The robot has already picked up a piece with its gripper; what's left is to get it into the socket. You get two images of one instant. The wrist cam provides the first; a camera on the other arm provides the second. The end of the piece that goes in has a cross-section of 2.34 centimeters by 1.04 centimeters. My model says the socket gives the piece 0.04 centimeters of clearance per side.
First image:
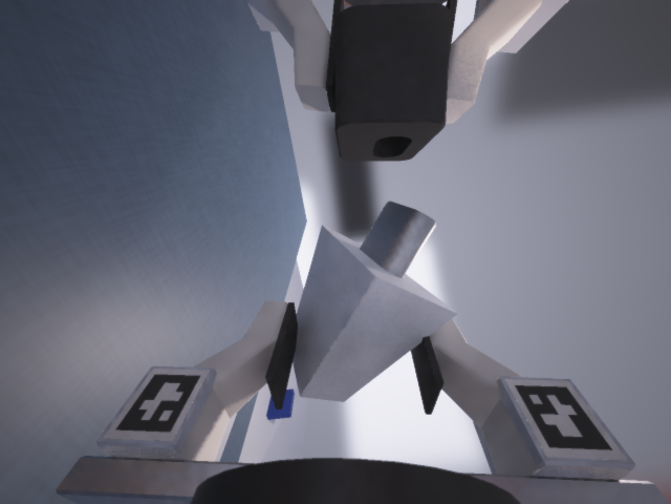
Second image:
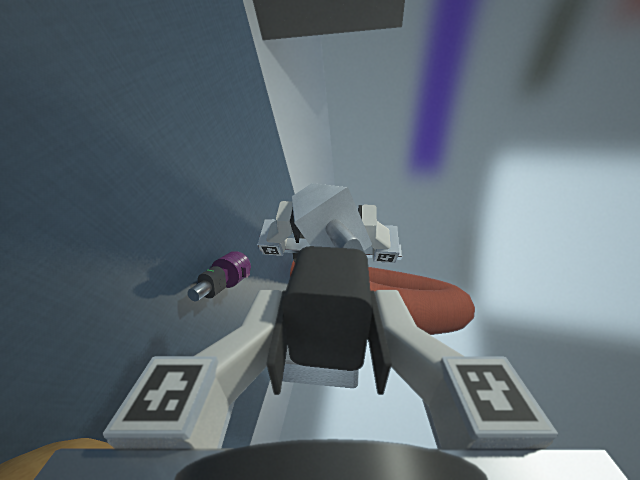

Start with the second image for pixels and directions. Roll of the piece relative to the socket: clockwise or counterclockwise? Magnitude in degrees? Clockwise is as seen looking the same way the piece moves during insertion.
26° clockwise
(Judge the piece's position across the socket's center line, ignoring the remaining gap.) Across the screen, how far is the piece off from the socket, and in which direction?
8 mm to the right
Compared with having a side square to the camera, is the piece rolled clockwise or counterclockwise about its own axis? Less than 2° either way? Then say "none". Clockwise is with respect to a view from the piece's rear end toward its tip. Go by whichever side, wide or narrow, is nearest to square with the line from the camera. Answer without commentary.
Counterclockwise
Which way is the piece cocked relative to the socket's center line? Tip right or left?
Right
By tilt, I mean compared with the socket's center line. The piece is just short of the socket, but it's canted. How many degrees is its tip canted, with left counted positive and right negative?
-29°
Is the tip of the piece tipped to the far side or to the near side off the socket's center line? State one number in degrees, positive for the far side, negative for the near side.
2
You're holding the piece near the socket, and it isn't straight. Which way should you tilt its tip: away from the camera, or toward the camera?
toward
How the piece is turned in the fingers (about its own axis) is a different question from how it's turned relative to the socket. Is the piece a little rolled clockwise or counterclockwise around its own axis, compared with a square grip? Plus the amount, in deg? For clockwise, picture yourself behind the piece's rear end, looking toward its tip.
26° clockwise
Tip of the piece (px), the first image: x=410, y=211
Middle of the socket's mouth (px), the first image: x=390, y=148
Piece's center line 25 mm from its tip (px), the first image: x=373, y=272
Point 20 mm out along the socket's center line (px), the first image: x=388, y=208
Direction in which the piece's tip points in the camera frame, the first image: [0.50, -0.86, -0.13]
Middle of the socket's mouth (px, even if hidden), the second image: x=338, y=281
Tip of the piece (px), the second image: x=355, y=254
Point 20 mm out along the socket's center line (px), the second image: x=341, y=254
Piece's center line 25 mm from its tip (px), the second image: x=334, y=231
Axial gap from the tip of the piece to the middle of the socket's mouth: 21 mm
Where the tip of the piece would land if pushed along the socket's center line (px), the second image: x=355, y=283
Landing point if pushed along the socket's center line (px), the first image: x=412, y=148
